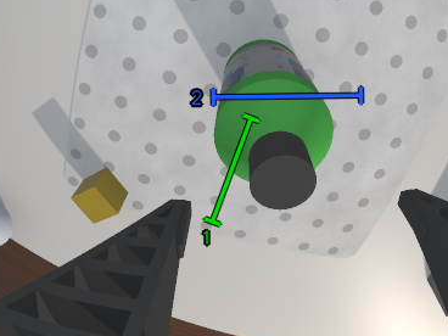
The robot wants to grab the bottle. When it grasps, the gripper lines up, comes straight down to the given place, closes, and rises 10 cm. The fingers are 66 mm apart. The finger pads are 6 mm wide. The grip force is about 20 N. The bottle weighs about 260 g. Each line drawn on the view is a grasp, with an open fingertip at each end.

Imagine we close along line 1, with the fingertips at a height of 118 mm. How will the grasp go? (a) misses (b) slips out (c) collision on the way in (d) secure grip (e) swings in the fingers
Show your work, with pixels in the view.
Open fingertips: [212, 221] and [251, 118]
Way in: clear.
The fingers overlap it by 2 mm from their tips.
They meet a corner or a slope.
That's too steep for friction to hold.
Answer: b
